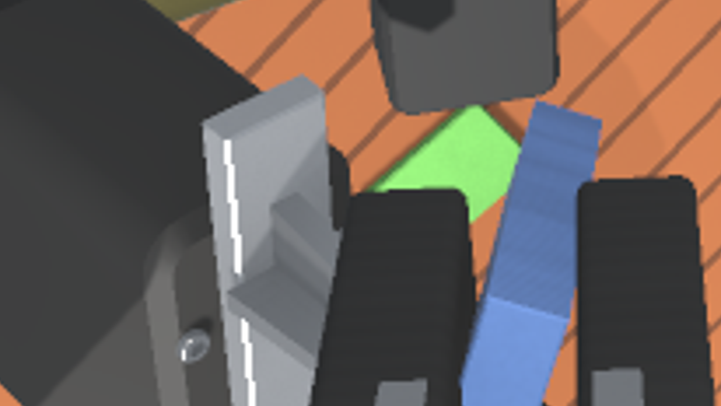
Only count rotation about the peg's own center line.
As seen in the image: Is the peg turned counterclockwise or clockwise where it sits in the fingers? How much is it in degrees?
Clockwise, 20 degrees
